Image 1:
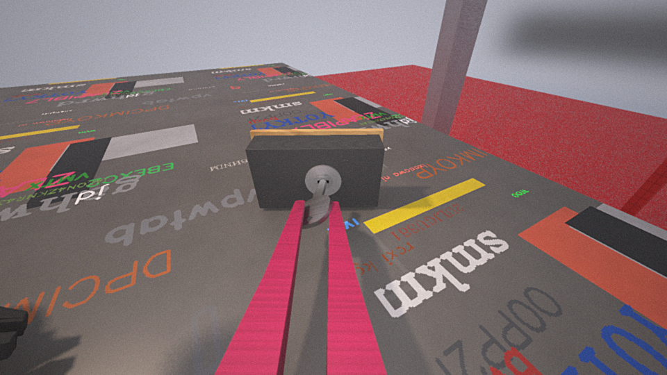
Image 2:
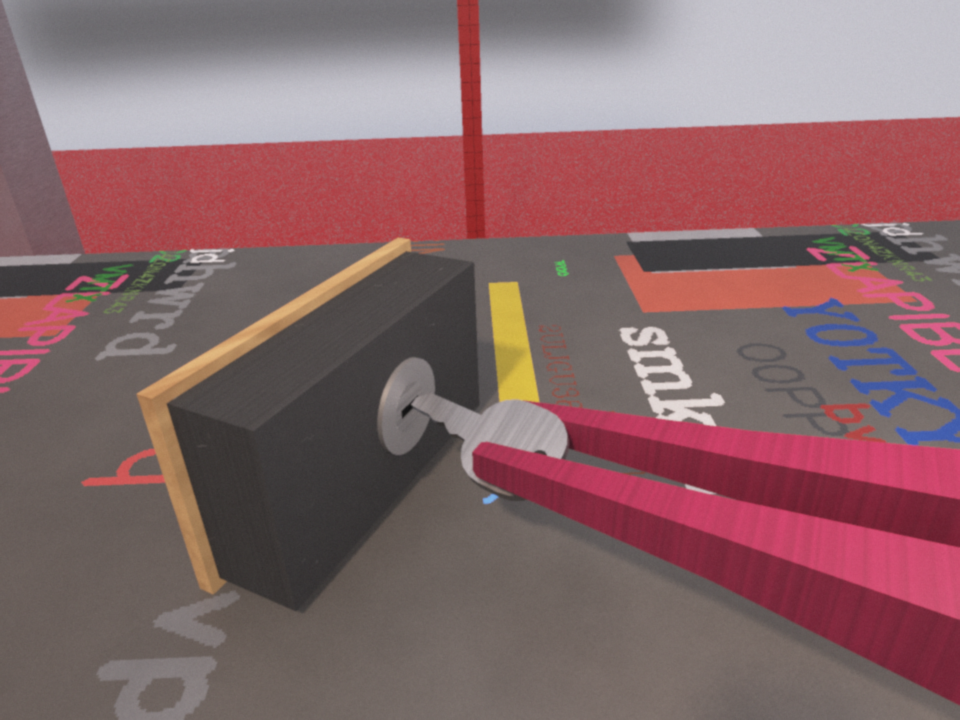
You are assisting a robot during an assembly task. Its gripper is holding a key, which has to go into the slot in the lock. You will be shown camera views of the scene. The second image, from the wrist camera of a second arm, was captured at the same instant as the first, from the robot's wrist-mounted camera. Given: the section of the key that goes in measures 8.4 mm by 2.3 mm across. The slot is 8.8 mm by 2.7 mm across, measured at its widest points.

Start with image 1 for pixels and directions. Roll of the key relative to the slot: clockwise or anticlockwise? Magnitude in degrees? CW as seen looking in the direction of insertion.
27° anticlockwise

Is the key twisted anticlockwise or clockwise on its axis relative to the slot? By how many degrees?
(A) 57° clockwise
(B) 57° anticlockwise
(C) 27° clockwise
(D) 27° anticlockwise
D

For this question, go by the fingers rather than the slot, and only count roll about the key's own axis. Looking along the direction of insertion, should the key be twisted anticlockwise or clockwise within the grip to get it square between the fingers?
clockwise

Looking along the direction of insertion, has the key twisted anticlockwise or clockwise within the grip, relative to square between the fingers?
anticlockwise

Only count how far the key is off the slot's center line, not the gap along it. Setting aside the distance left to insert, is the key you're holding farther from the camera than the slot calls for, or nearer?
Nearer

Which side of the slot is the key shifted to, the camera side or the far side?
The camera side, 2.1 mm.

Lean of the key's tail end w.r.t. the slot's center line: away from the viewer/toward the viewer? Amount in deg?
5° away

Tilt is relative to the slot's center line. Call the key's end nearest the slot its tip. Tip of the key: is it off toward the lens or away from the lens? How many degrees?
Toward the lens, 5°

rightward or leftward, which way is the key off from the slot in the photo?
leftward

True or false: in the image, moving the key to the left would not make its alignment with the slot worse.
False

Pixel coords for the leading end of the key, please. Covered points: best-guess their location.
[322, 180]

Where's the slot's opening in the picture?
[323, 181]

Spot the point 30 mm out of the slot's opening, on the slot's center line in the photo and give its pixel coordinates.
[321, 207]

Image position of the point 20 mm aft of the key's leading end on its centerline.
[317, 198]

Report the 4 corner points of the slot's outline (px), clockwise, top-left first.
[317, 180], [329, 180], [329, 183], [317, 183]

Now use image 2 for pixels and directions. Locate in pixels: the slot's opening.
[410, 406]

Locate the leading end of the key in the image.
[414, 403]

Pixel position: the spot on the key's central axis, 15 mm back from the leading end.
[458, 423]

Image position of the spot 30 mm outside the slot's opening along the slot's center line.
[508, 433]

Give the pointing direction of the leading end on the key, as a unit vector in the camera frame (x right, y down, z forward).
[-0.82, -0.32, 0.47]

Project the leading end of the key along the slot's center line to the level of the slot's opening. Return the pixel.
[408, 401]

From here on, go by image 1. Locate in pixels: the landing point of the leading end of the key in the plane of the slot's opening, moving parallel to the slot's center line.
[322, 179]
